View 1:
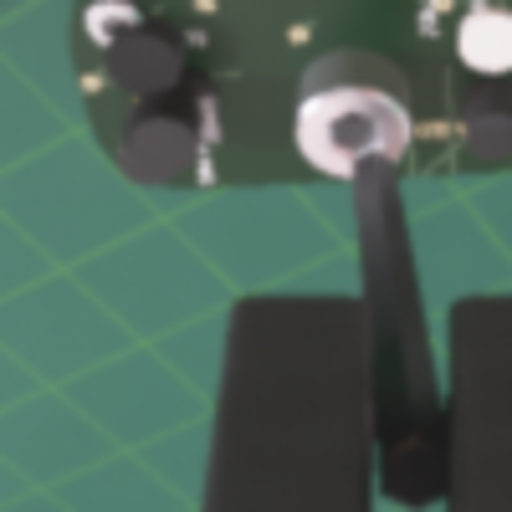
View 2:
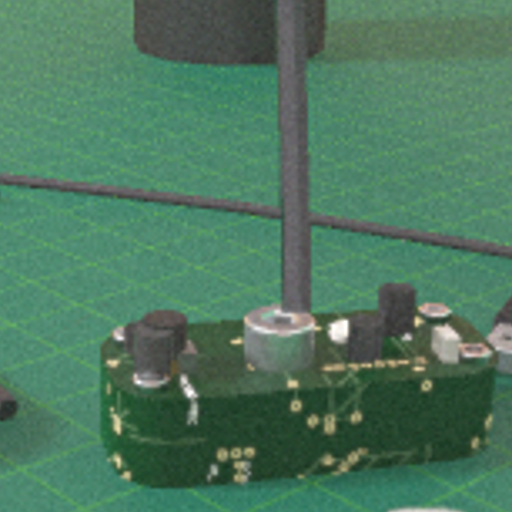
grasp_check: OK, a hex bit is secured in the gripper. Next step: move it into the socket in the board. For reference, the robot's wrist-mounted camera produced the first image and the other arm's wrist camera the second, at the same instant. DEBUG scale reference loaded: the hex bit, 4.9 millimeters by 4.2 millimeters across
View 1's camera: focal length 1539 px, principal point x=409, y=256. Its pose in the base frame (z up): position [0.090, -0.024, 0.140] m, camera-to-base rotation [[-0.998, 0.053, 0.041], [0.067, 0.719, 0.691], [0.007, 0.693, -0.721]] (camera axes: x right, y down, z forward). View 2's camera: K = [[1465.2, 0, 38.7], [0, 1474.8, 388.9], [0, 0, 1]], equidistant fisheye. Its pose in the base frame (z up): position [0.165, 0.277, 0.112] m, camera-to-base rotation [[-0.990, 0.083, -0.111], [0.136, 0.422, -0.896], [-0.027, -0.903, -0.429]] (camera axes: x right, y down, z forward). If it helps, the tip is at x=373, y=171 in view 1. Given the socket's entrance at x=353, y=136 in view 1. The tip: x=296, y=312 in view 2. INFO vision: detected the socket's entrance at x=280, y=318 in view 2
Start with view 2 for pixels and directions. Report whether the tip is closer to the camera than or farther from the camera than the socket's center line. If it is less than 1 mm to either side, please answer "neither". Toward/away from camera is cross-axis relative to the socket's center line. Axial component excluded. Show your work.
View 2: tip at x=296, y=312, socket at x=280, y=318
View 1: tip at x=373, y=171, socket at x=353, y=136
Let g be the gap along the axis, d the offset away from view 2's camera, and s the offset to the right in view 2
s ≈ 2.6 mm
In view 2 it looks 0.9 mm out along the axis: 0.92 g + 0.38 d = 0.9
In view 1 it looks 3.4 mm out along the axis: 0.63 g - 0.76 d + 0.15 s = 3.4
Solving: g = 1.9 mm, d = -2.3 mm
Final answer: closer

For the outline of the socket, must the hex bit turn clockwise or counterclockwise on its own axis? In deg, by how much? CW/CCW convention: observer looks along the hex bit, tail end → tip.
Hard to tell from this view: probably between 0 degrees and 31 degrees counterclockwise. A closer look or another angle would help.

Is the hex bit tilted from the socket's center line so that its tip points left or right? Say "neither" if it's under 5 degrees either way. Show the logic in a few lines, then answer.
Tip at x=296, y=312
30 mm back along its center line: x=293, y=122
If it were straight, that would be at x=303, y=125
The difference has a component of 10.8 px left
At about 6.49 px/mm, that's 10.8 / 6.49 = 1.7 mm
Its tail end leans asin(1.7 / 30) = 3° that way, so its tip points right
Final answer: neither

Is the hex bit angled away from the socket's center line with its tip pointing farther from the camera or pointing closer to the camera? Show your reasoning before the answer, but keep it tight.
If it were straight, the hex bit would be seen about 68° from end-on
It's seen about 94° from end-on
Its tail end leans 94 - 68 = 26° farther from the camera, so its tip points closer to the camera
Final answer: closer
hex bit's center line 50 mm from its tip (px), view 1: x=399, y=356
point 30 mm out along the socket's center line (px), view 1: x=346, y=361
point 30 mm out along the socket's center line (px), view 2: x=286, y=133
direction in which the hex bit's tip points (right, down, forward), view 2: [0.00, 1.00, -0.01]
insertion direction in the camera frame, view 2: [0.03, 0.90, 0.43]
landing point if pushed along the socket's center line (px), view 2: x=296, y=324
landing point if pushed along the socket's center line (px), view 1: x=373, y=158

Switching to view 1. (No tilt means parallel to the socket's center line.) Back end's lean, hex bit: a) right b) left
a

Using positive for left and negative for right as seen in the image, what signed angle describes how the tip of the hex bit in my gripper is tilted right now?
2°
